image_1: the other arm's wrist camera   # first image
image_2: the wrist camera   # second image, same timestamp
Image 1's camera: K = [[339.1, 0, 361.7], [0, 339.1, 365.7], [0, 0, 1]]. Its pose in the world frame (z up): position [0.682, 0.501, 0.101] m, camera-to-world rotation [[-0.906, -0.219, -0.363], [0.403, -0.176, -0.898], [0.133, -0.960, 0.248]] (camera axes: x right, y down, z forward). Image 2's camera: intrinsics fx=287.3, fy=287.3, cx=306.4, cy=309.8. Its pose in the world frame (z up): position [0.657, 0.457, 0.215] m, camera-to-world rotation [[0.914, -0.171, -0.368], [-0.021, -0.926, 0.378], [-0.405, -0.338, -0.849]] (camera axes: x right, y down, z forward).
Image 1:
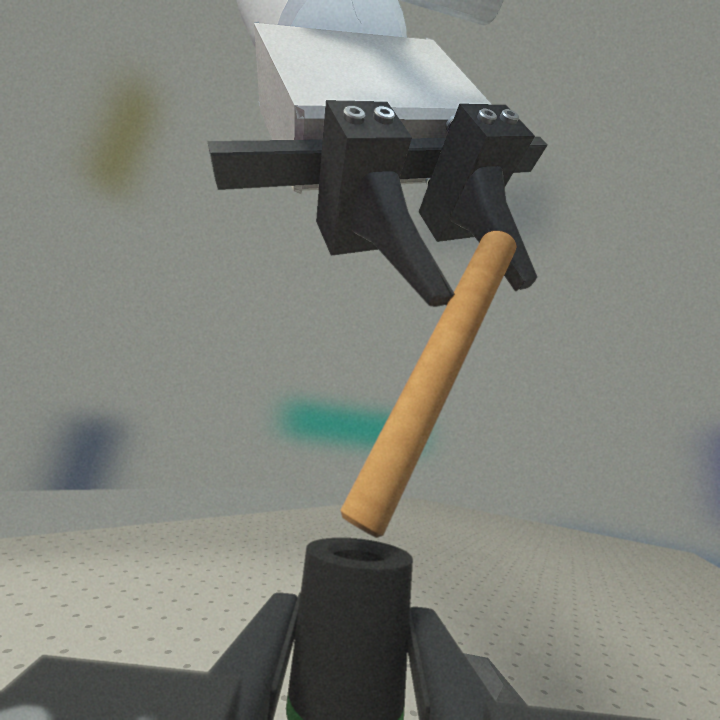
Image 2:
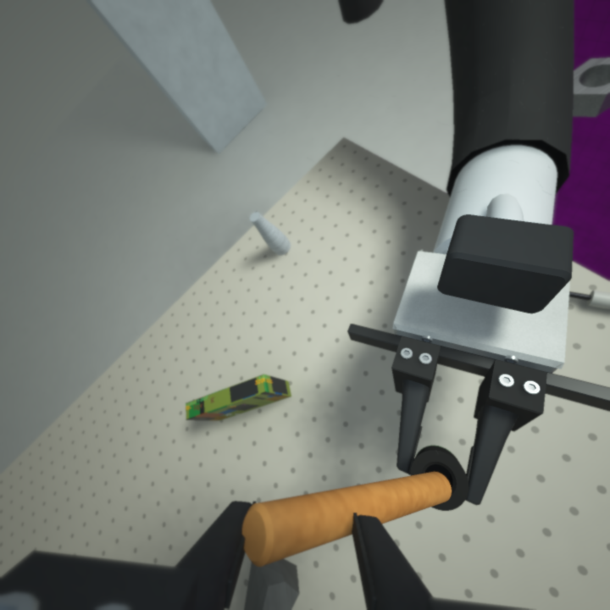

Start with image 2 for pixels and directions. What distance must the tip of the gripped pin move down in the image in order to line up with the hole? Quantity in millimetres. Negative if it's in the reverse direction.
-1.6
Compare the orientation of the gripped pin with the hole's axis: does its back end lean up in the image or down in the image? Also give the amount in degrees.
Up, 2.1 degrees
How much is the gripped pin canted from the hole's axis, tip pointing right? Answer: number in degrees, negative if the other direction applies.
23.8
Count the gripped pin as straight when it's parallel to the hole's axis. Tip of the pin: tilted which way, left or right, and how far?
23.8° to the right
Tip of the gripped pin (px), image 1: (359, 527)
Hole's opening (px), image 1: (359, 551)
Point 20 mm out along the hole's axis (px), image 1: (369, 441)
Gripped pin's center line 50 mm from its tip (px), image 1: (457, 327)
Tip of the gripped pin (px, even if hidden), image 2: (438, 486)
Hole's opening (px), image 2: (438, 479)
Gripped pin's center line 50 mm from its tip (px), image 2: (352, 508)
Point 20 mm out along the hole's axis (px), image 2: (439, 491)
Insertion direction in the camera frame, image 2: [0.38, 0.33, 0.87]
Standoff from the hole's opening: 3.7 mm
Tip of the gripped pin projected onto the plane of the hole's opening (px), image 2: (438, 484)
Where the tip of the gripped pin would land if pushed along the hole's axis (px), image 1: (357, 548)
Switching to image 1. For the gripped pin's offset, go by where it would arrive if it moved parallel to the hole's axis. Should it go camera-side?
Yes.
